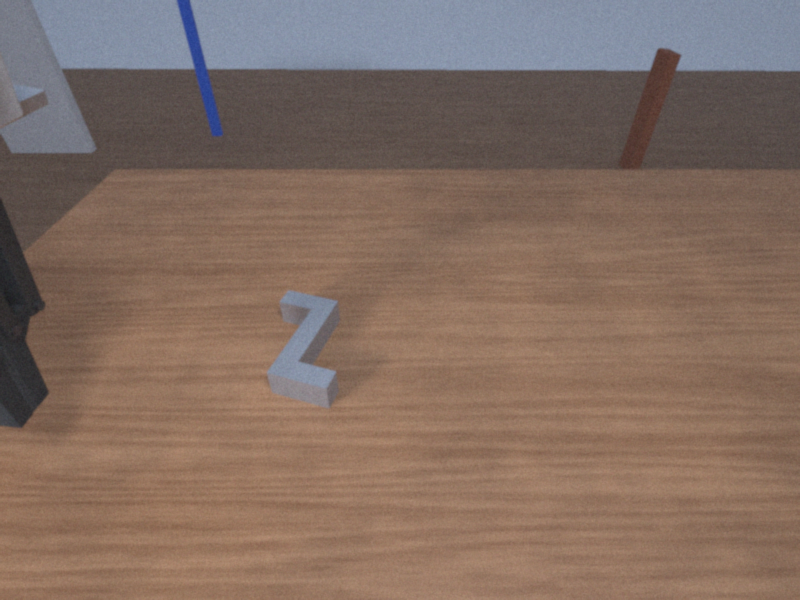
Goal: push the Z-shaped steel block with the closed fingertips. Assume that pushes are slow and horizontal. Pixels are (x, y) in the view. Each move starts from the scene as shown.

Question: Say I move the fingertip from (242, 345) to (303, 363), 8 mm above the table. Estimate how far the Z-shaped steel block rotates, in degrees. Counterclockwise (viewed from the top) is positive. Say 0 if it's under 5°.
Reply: 19

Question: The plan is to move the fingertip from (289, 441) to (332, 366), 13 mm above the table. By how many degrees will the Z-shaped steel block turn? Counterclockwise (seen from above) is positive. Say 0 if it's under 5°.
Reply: 23

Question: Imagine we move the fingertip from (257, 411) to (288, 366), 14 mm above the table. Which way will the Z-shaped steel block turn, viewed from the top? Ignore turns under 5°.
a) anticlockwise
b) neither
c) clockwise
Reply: b
